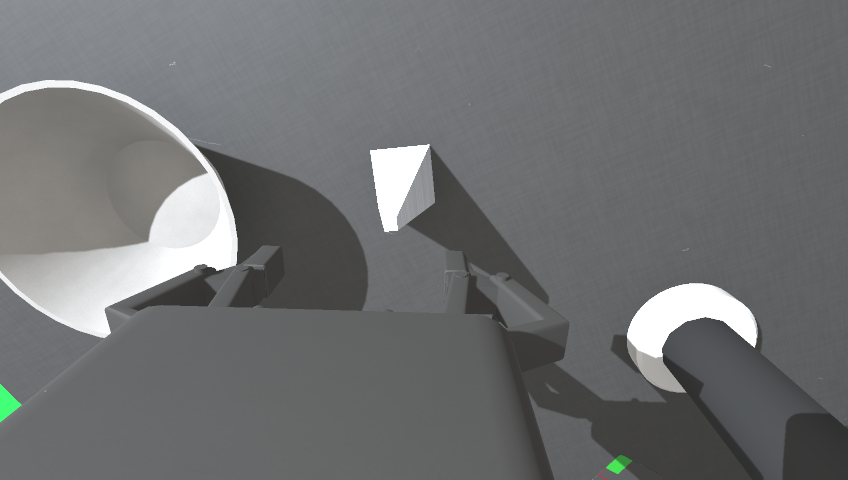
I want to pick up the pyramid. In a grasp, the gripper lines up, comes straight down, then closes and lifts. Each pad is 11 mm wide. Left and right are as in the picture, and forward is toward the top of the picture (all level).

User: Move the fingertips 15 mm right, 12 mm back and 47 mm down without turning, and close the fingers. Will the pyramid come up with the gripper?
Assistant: No.

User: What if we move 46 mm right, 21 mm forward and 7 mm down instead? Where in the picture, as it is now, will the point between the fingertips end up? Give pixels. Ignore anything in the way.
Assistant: (469, 212)

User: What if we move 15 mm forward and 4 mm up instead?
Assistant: (359, 234)
